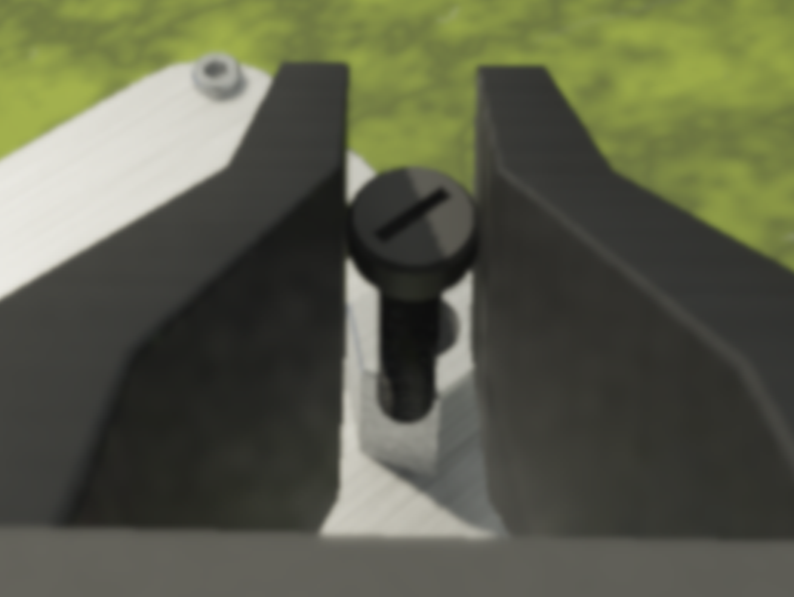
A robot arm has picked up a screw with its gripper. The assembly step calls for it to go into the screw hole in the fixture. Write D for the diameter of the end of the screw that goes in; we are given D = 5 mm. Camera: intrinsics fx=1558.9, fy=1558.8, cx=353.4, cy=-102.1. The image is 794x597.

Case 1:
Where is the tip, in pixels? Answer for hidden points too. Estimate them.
(405, 398)

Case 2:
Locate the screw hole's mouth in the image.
(423, 325)

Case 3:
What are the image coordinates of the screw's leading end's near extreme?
(404, 425)

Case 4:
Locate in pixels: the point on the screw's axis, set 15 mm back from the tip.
(410, 291)

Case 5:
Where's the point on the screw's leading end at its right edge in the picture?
(435, 400)

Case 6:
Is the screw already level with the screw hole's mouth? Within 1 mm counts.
yes

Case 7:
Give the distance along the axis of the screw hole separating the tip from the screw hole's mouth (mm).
0.1

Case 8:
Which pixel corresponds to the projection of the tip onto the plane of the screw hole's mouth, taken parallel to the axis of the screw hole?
(405, 399)

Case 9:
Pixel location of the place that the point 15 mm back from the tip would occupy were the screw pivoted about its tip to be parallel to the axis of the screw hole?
(410, 291)

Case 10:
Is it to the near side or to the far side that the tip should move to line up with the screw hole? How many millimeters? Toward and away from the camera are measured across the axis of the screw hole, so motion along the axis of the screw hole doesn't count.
7.0 mm to the far side

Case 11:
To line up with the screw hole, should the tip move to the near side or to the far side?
far side
